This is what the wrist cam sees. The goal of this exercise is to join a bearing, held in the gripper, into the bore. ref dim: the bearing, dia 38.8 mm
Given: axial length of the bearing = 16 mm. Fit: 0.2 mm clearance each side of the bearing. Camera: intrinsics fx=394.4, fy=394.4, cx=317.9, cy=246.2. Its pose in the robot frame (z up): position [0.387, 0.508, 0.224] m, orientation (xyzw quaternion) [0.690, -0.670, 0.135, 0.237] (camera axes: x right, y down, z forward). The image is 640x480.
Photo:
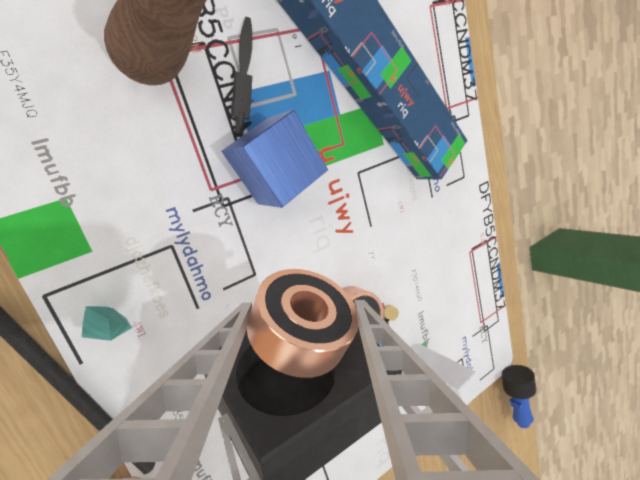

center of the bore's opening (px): (286, 368)
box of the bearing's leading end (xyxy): [247, 294, 343, 377]
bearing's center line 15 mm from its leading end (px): (309, 306)
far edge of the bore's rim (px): (283, 330)
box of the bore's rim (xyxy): [235, 329, 336, 416]
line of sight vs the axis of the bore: 36°
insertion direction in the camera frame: [0.02, 0.80, 0.60]
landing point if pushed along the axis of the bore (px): (298, 353)
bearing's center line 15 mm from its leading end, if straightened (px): (294, 304)
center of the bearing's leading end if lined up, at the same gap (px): (284, 347)
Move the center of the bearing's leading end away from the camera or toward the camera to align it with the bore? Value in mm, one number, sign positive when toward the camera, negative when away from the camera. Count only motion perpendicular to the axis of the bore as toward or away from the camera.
6.6
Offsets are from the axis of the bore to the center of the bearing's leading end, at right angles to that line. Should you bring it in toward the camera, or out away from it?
In toward the camera
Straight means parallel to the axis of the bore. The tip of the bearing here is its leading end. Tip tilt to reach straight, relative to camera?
3° toward the camera.
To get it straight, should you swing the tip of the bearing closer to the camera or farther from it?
closer
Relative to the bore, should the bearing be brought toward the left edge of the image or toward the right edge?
It should be brought toward the left edge.
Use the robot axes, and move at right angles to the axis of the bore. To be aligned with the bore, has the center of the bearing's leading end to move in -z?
no
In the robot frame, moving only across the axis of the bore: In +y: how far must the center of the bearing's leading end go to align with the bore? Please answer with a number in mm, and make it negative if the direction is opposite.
6.6
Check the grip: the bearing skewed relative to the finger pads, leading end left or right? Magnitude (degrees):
left, 20°
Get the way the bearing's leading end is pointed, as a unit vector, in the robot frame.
[-0.84, 0.00, -0.55]
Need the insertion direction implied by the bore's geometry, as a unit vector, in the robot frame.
[-0.87, -0.31, -0.39]
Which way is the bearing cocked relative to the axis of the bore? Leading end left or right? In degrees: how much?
left, 20°
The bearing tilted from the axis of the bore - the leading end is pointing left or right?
left
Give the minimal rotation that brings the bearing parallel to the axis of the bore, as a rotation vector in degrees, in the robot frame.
[-10, 9, 15]
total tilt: 20°
